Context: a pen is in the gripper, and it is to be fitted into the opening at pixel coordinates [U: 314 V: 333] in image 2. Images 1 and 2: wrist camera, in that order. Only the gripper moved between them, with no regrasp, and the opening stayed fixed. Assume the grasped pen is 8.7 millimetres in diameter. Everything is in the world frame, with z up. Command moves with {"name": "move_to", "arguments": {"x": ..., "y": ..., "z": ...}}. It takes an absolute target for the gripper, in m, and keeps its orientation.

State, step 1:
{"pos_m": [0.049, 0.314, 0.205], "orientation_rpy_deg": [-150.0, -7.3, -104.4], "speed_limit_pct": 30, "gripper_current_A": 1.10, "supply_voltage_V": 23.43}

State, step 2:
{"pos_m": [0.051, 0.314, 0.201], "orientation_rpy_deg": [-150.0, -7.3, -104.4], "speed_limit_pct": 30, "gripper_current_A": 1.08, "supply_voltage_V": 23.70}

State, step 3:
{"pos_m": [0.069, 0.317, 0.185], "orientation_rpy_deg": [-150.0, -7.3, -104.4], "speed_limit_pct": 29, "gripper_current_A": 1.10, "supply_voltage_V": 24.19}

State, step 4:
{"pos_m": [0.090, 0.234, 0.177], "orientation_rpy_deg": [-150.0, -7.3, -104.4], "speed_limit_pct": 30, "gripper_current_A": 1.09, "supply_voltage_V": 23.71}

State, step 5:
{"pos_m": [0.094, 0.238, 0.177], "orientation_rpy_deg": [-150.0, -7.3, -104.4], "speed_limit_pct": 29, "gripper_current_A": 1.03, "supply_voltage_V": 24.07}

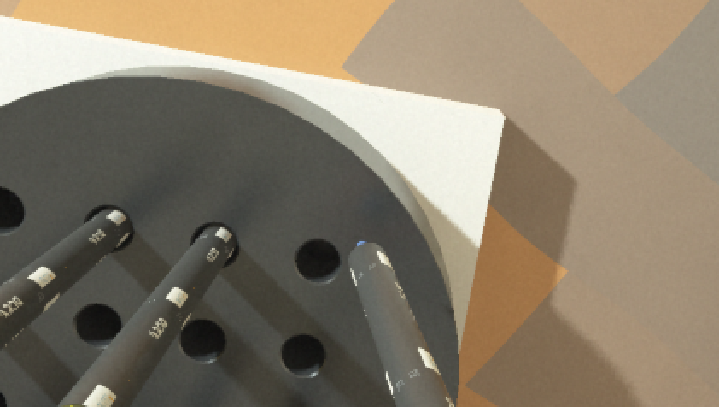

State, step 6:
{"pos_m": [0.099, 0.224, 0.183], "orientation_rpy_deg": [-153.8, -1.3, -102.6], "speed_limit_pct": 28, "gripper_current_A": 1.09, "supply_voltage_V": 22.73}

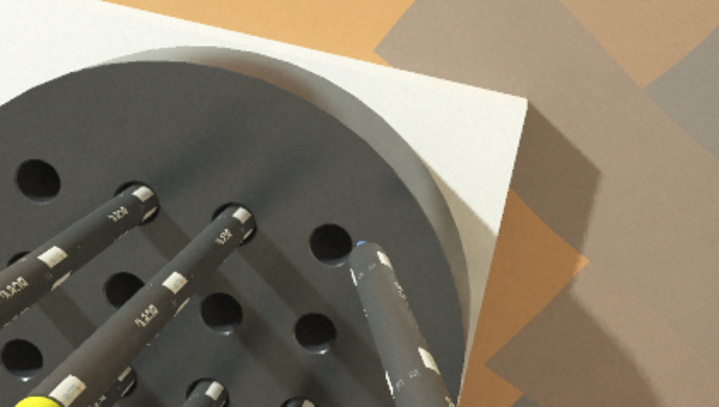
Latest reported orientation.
[-153.8, -1.3, -102.6]
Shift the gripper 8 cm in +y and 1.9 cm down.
{"name": "move_to", "arguments": {"x": 0.099, "y": 0.304, "z": 0.164}}
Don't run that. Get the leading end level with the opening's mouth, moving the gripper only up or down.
{"name": "move_to", "arguments": {"x": 0.099, "y": 0.224, "z": 0.160}}
